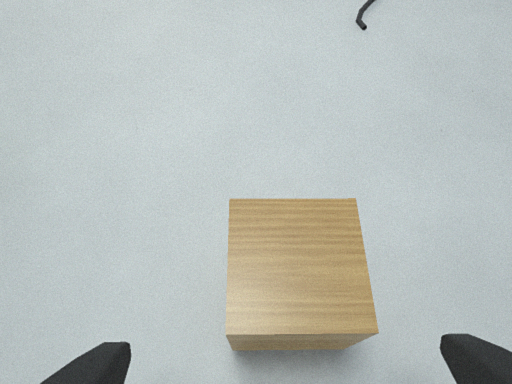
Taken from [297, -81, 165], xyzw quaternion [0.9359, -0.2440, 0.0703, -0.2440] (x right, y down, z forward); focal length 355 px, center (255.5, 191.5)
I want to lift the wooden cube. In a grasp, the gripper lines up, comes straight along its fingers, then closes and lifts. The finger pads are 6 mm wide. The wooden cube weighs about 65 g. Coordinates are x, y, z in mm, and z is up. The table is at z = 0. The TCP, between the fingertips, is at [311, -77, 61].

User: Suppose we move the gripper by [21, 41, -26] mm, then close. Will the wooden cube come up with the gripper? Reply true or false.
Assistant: true

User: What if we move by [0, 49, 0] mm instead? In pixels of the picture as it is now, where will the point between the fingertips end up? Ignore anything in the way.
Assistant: [208, 206]
